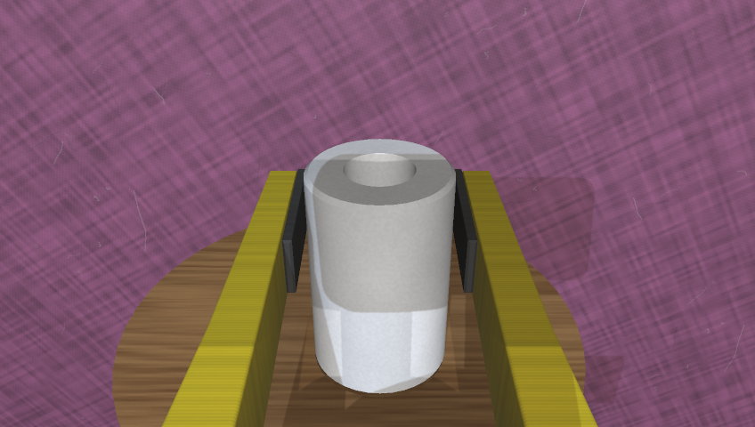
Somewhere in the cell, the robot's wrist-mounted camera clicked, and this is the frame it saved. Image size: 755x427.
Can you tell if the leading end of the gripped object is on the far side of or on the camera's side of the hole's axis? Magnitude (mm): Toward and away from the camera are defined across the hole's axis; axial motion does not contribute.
camera's side, 2 mm
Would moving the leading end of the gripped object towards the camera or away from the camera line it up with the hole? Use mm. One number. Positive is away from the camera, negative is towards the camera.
2
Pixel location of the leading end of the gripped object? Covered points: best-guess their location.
(380, 344)
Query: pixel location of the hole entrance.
(379, 348)
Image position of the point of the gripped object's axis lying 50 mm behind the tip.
(379, 174)
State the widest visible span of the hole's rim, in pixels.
128 px
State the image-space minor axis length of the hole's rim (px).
90 px
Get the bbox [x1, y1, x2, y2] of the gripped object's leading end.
[315, 304, 444, 392]
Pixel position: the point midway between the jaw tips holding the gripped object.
(379, 192)
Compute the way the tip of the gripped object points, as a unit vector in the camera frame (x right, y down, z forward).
[0.00, 0.86, 0.51]
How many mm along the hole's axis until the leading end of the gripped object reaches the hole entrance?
3 mm
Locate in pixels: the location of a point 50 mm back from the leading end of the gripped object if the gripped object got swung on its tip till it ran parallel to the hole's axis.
(380, 176)
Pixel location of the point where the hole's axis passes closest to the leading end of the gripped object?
(379, 340)
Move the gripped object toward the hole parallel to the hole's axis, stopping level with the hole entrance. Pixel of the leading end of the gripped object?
(380, 352)
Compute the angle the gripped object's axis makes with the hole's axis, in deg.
1°
